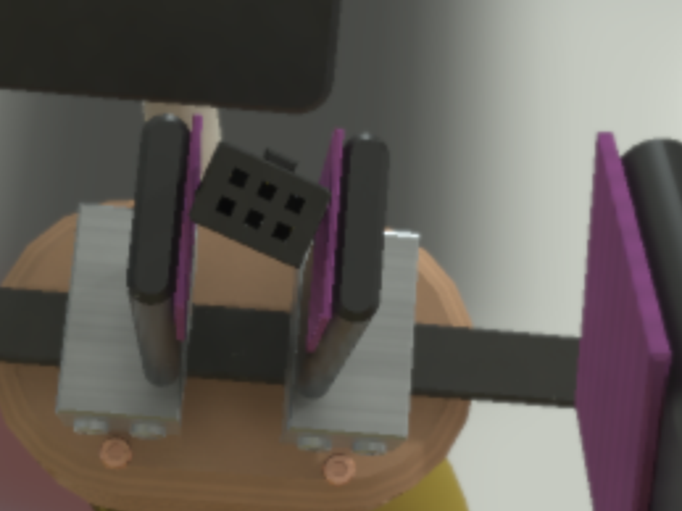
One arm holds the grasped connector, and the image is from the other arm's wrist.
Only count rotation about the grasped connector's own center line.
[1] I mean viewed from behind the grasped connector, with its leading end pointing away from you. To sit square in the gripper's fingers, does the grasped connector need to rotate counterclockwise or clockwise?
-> clockwise
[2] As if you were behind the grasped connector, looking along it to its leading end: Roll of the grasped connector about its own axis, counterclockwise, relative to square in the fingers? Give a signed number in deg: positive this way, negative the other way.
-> 19
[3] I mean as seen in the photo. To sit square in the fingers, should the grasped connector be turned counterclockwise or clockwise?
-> counterclockwise
